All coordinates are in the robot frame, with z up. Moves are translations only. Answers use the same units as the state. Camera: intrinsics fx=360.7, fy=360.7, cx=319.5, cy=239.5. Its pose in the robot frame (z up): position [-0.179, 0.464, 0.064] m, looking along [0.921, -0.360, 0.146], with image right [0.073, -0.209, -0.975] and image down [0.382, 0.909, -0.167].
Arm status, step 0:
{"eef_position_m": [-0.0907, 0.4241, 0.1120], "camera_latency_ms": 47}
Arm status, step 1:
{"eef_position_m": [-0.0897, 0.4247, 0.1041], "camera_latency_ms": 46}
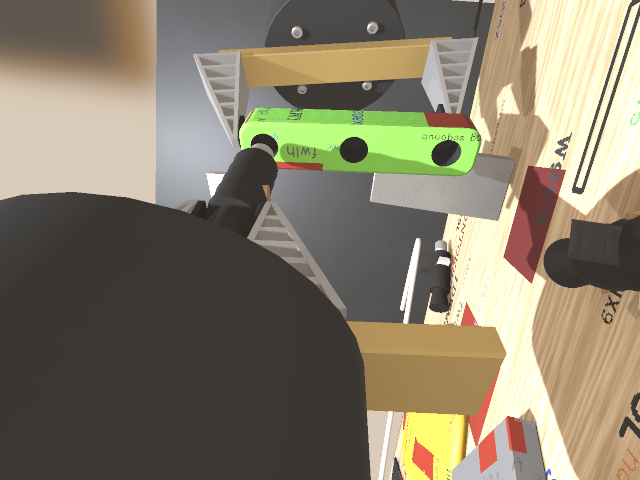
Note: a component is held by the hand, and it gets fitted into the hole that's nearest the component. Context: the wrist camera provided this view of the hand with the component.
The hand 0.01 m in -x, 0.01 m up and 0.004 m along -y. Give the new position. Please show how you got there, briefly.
Now at [-0.0897, 0.4247, 0.1041]
Move by [-0.0100, -0.0040, 0.0100]
x: -0.0897 - 0.0100 = -0.0997
y: 0.4247 - 0.0040 = 0.4207
z: 0.1041 + 0.0100 = 0.1141
=> [-0.0997, 0.4207, 0.1141]
